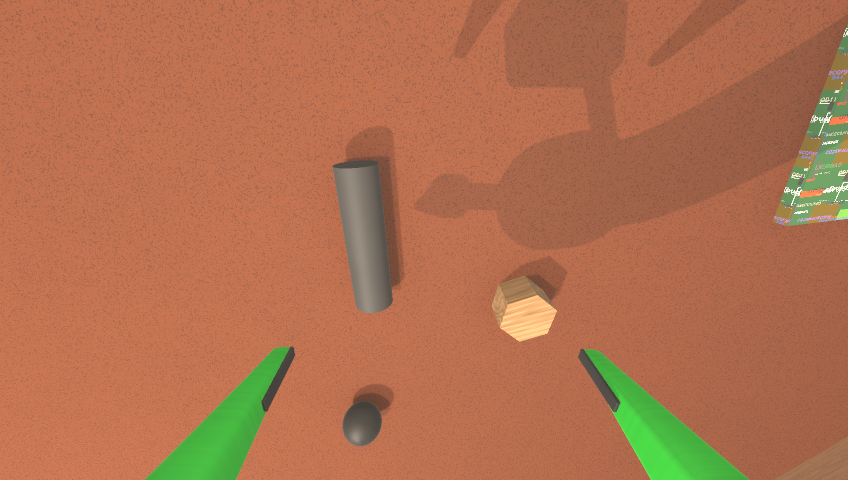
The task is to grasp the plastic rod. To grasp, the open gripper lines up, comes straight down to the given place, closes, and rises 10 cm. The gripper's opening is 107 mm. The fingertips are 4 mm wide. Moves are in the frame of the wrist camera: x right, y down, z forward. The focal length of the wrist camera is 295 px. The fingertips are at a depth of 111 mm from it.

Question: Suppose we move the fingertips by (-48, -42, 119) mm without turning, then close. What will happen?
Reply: It's held firmly, and lifts cleanly.

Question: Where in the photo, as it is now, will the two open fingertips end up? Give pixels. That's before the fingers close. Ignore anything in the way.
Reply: (299, 238) and (437, 241)

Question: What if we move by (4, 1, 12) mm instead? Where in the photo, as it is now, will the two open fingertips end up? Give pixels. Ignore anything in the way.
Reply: (317, 343) and (573, 345)

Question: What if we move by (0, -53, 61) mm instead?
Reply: (341, 218) and (524, 222)
